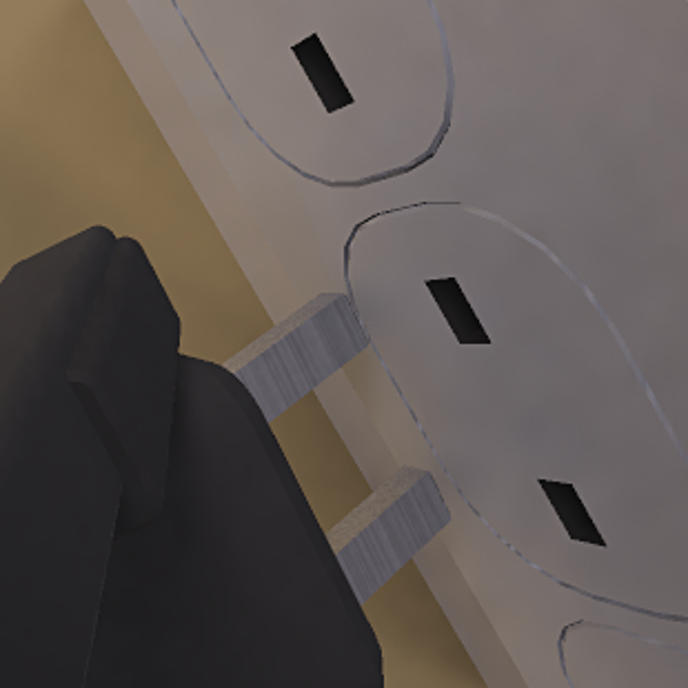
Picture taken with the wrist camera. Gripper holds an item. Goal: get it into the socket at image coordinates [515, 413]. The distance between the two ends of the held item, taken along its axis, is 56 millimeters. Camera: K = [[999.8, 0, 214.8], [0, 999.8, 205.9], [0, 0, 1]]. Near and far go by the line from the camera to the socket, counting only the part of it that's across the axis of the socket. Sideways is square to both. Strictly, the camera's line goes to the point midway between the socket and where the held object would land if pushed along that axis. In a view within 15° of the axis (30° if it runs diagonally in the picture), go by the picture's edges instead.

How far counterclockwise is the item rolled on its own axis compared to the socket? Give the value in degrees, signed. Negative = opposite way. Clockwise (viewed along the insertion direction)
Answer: -6.5
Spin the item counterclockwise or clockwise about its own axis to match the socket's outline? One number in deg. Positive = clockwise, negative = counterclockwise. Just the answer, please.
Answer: -6.5
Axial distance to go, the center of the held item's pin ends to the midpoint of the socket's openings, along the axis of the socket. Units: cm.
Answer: 0.14 cm
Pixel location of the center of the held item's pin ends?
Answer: (390, 404)
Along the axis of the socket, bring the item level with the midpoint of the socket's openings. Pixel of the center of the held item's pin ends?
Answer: (399, 397)
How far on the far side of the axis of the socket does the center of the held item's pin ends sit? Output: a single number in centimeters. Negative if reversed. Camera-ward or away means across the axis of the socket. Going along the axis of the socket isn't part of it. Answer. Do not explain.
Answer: 1.59
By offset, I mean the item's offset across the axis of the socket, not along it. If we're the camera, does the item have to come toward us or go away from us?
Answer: toward us
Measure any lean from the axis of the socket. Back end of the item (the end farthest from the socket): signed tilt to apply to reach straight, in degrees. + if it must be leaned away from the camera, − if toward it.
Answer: 3.1°
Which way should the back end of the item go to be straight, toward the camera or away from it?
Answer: Away from the camera, by 3.1°.
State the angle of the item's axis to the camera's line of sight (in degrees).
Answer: 61.2 deg
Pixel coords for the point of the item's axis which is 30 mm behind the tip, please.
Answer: (174, 583)
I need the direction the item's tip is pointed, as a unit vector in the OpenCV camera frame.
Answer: [0.76, -0.47, 0.46]
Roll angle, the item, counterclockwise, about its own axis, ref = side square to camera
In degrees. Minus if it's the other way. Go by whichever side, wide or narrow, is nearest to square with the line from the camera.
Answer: -28.4
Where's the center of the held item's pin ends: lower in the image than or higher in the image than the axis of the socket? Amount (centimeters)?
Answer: Higher, 0.83 cm
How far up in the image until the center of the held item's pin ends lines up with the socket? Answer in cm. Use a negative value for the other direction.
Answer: -0.83
